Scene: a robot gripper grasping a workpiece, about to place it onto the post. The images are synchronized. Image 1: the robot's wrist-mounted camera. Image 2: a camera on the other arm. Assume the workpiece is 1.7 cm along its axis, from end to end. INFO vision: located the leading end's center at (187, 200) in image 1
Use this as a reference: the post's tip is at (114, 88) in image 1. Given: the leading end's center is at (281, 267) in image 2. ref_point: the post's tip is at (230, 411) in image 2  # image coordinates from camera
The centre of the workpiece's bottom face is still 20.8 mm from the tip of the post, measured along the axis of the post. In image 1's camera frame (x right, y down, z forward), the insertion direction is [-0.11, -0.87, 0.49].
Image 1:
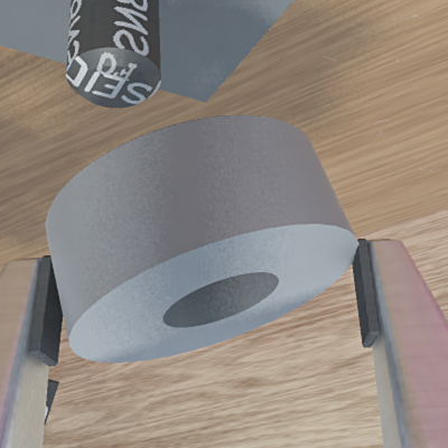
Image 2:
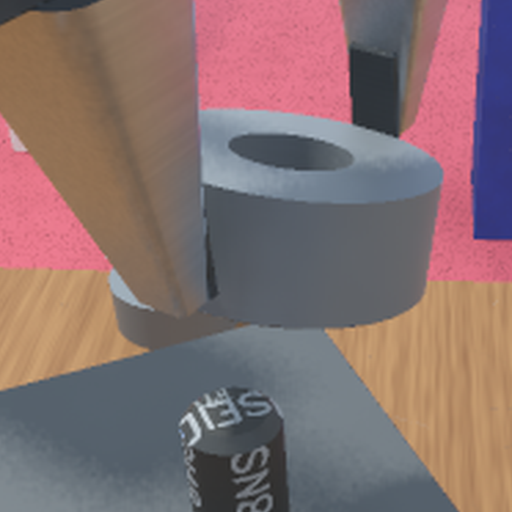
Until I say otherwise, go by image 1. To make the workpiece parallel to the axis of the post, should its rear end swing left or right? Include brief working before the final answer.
Leading end at (187, 200)
10 mm back along its center line: (207, 256)
If it were straight, that would be at (191, 260)
The difference has a component of 16.0 px right
At about 6.75 px/mm, that's 16.0 / 6.75 = 2.4 mm
Its rear end leans asin(2.4 / 10) = 14° that way, so its leading end points left
Answer: left

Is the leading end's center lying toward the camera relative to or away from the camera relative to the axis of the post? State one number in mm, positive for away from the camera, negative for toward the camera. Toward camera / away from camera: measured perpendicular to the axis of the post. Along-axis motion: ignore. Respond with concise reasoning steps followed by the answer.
Image 1: leading end at (187, 200), post at (114, 88)
Image 2: leading end at (281, 267), post at (230, 411)
Let g be the gap along the axis, d the offset away from image 1's camera, and s the offset to the right in image 1
s ≈ 11.3 mm
In image 1 it looks 16.9 mm out along the axis: 0.79 g + 0.61 d - 0.04 s = 16.9
In image 2 it looks 19.9 mm out along the axis: 0.77 g - 0.5 d + 0.4 s = 19.9
Solving: g = 20.9 mm, d = 1.4 mm
Answer: 1.4

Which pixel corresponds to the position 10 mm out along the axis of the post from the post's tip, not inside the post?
(113, 138)

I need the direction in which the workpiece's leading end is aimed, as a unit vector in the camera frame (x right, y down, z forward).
[-0.35, -0.82, 0.45]

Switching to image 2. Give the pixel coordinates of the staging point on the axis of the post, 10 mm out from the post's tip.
(224, 359)

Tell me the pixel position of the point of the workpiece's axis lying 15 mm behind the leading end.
(290, 167)

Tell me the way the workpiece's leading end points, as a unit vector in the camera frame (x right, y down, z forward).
[-0.16, 0.87, 0.46]

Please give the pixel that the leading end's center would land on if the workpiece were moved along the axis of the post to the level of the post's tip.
(289, 379)

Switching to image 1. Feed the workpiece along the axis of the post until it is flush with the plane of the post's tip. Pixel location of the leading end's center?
(182, 93)
